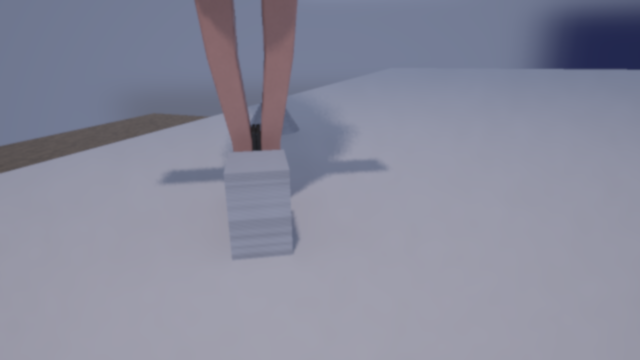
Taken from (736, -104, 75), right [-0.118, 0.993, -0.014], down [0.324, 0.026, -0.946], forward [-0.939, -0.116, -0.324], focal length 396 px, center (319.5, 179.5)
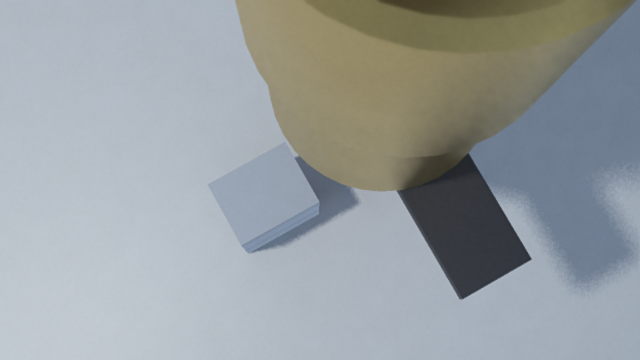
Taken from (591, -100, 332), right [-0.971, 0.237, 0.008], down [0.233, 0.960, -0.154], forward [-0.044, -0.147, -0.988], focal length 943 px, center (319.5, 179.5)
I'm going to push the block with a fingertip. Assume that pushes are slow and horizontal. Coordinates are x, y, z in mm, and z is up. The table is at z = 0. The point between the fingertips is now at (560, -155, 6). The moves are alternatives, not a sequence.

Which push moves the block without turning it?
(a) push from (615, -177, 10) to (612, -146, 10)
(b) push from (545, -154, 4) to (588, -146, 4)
(b)

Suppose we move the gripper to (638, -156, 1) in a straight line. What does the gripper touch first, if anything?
The block
